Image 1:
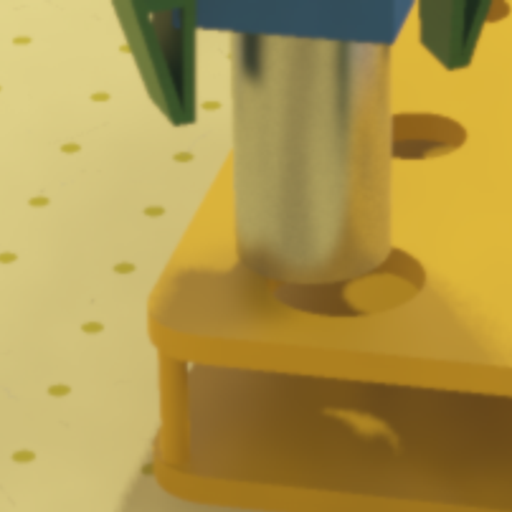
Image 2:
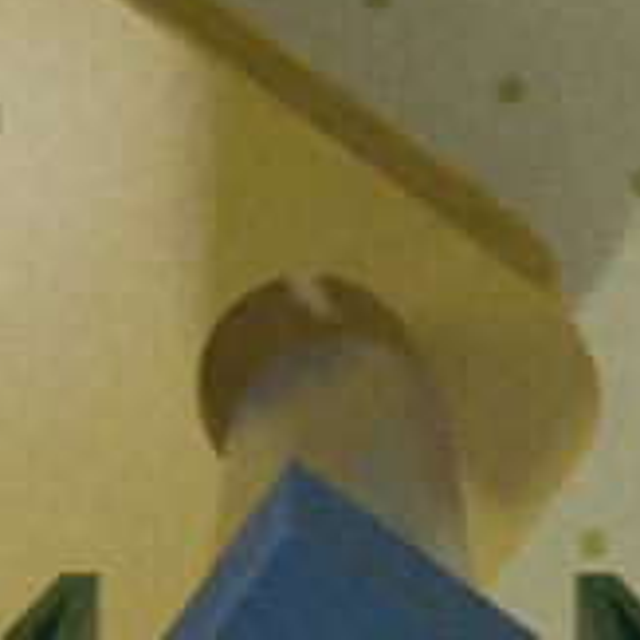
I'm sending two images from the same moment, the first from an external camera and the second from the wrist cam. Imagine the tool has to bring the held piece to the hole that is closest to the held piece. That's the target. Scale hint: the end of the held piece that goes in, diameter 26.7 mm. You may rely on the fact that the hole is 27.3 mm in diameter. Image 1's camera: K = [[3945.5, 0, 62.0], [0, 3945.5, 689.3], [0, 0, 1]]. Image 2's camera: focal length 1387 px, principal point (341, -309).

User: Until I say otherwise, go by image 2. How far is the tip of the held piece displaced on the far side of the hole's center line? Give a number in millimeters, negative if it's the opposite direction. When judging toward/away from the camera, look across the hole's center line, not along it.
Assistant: 5.1

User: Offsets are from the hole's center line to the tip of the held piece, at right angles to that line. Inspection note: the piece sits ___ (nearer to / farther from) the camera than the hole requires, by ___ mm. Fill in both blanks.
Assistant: Farther from, 5.1 mm

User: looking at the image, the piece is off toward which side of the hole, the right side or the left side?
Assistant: the right side

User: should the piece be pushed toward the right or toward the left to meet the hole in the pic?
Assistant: toward the left
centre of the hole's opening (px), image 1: (345, 277)
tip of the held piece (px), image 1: (313, 245)
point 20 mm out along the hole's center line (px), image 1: (344, 172)
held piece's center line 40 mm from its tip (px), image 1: (310, 31)
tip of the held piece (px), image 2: (341, 451)
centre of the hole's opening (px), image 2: (309, 387)
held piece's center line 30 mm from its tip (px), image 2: (341, 623)
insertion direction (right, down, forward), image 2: [0.00, 0.00, 1.00]
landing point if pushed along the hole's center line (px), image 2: (341, 431)
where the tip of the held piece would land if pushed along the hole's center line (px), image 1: (313, 268)

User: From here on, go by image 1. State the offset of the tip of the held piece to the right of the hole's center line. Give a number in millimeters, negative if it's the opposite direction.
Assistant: -5.4

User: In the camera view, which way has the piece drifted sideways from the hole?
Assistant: To the left
